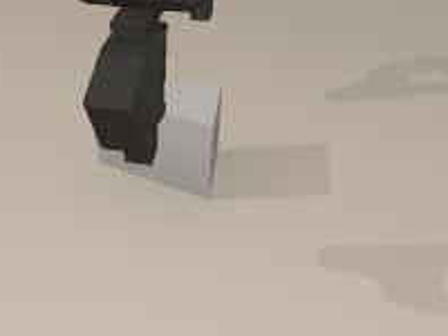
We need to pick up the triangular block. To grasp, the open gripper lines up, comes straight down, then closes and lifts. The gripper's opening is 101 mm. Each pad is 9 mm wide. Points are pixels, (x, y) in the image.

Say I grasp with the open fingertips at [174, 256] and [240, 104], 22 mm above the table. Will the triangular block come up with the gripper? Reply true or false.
false
